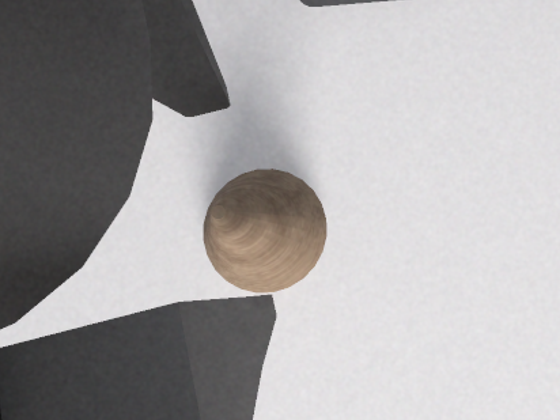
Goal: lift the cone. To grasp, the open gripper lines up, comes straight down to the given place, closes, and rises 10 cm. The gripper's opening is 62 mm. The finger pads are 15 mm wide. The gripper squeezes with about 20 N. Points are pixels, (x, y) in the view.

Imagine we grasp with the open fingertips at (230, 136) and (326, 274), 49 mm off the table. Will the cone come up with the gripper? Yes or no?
No
